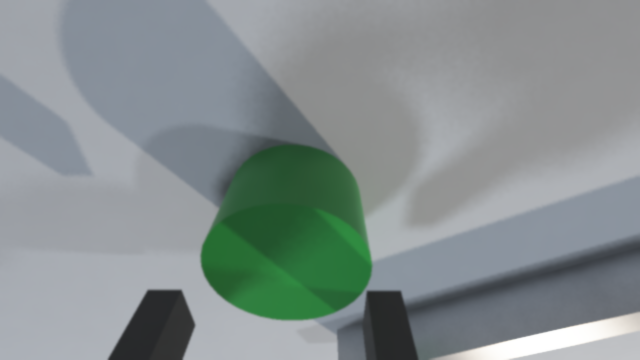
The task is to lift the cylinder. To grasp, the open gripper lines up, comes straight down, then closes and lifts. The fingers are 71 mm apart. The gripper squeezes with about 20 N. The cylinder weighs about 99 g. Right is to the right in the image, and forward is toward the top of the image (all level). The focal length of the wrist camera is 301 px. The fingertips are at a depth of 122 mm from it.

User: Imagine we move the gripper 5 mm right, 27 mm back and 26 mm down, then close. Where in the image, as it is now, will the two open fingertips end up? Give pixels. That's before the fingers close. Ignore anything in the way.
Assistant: (229, 295) and (364, 295)

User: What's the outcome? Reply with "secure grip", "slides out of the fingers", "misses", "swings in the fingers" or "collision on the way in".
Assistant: misses

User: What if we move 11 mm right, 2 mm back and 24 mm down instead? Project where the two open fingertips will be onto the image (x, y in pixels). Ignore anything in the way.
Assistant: (233, 264) and (382, 264)

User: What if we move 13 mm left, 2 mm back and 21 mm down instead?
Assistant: (178, 268) and (330, 268)

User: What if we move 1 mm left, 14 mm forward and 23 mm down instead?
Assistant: (199, 240) and (358, 241)

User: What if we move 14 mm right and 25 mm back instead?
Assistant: (232, 340) and (390, 341)

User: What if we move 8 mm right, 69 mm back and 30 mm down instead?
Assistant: (247, 331) and (362, 331)
